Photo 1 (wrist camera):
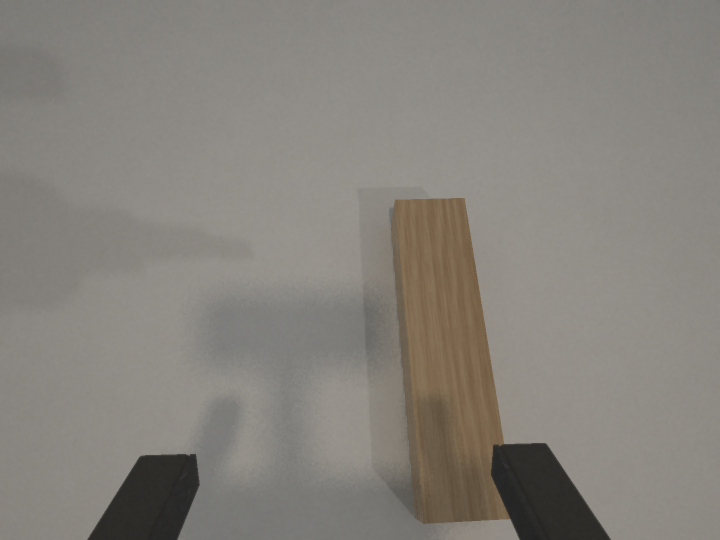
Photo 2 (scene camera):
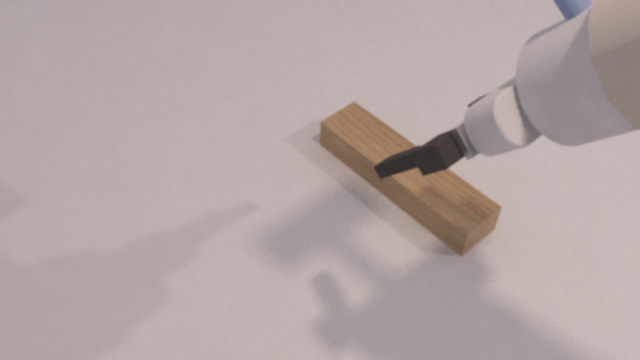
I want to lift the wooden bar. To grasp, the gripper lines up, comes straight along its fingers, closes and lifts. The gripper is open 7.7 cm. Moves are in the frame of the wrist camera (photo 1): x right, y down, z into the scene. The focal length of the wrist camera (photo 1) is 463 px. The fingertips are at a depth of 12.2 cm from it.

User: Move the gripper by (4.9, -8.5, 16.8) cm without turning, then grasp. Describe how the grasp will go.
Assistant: It's held firmly, and lifts cleanly.
